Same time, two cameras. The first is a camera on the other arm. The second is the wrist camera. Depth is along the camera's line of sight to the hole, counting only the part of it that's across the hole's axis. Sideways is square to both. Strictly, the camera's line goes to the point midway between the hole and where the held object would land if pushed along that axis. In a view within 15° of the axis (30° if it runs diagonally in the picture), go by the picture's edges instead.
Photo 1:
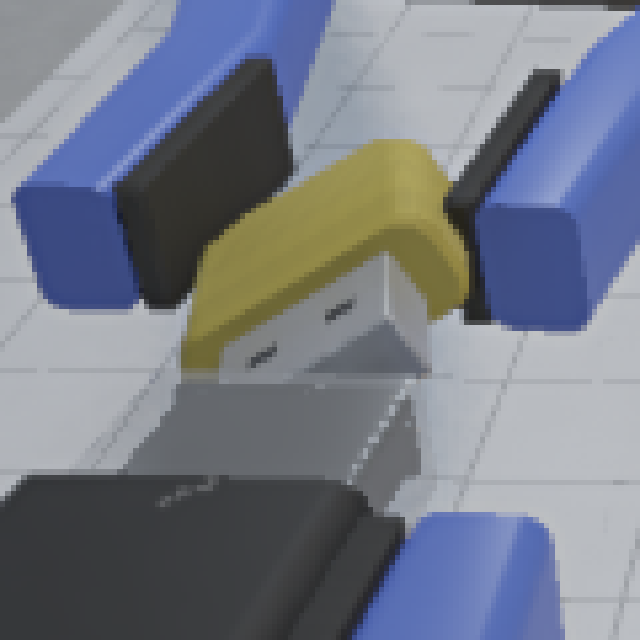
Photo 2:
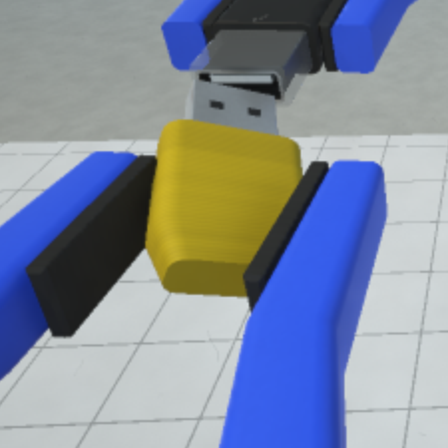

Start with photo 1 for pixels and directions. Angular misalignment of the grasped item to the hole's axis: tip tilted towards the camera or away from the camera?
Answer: Towards

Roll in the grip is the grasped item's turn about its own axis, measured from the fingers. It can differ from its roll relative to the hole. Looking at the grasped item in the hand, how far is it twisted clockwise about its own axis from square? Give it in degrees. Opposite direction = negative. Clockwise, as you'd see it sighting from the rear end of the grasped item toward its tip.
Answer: 29

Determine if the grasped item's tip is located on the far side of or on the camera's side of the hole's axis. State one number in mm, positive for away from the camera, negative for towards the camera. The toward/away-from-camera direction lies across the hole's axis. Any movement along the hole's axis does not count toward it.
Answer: -0.1

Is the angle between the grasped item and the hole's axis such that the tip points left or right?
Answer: Right

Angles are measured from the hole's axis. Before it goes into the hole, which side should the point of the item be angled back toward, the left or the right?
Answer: It should be angled back toward the left.

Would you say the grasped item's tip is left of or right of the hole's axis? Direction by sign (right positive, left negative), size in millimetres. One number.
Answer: 0.0

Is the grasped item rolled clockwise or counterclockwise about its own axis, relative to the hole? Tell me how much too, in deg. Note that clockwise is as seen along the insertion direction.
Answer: Clockwise, 28°

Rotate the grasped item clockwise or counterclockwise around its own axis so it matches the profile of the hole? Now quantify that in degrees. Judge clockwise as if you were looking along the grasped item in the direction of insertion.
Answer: Counterclockwise, 28°
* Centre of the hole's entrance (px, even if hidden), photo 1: (298, 430)
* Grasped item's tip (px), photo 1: (322, 397)
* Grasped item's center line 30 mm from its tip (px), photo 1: (330, 238)
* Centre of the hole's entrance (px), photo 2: (240, 86)
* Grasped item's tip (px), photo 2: (231, 98)
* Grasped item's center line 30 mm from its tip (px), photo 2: (231, 236)
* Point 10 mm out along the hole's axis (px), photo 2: (216, 120)
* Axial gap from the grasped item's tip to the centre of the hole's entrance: 3.7 mm
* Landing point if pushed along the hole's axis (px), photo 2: (240, 86)
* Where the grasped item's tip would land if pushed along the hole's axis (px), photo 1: (299, 430)

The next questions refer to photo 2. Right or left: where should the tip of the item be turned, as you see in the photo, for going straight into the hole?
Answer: right

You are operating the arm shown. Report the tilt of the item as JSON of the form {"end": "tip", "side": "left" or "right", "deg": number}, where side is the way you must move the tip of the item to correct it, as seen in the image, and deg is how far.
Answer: {"end": "tip", "side": "right", "deg": 18}
